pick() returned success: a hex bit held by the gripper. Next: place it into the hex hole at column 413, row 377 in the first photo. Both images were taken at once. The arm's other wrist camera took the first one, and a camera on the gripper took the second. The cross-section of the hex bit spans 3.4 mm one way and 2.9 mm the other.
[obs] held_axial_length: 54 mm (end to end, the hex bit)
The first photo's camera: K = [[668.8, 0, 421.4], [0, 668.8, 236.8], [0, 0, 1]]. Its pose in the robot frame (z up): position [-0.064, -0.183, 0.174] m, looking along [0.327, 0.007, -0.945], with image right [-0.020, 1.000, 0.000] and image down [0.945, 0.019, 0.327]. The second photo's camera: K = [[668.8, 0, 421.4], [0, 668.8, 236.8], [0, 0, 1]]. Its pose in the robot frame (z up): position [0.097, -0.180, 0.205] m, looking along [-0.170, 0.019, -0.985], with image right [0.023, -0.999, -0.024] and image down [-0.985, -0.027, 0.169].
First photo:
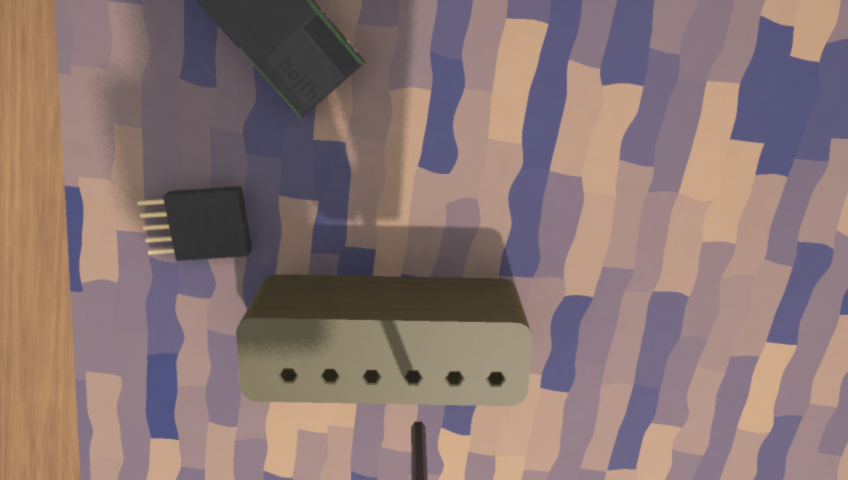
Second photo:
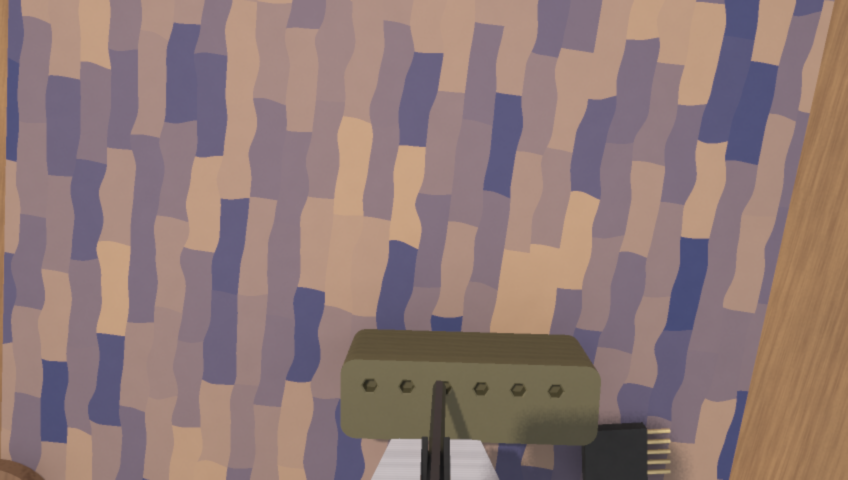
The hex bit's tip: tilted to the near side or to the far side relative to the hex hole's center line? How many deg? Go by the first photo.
0°

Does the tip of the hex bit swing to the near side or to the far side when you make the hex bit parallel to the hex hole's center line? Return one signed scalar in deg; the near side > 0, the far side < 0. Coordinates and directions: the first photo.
0

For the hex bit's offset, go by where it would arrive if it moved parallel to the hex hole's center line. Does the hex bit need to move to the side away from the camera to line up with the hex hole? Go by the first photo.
No

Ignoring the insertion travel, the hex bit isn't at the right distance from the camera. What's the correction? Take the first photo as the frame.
Bring it closer to the camera.
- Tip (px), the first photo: (418, 426)
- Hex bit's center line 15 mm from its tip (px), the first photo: (419, 467)
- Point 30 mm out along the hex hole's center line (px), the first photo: (411, 454)
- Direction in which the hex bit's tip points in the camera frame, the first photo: [-0.02, -0.33, 0.95]
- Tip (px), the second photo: (439, 385)
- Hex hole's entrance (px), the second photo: (443, 388)
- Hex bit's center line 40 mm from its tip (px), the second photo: (435, 463)
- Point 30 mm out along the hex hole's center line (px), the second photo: (445, 438)
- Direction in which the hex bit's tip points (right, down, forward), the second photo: [0.04, -0.17, 0.98]
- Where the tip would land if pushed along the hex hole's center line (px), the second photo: (439, 368)
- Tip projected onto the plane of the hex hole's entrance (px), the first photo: (418, 397)
